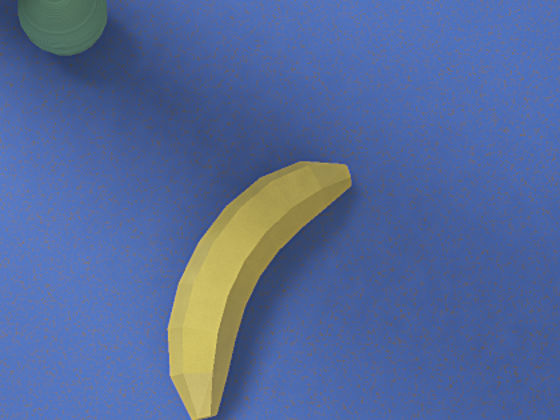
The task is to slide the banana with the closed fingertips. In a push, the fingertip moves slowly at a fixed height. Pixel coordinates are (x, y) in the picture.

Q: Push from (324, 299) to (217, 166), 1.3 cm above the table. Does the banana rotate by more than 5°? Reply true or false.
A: true
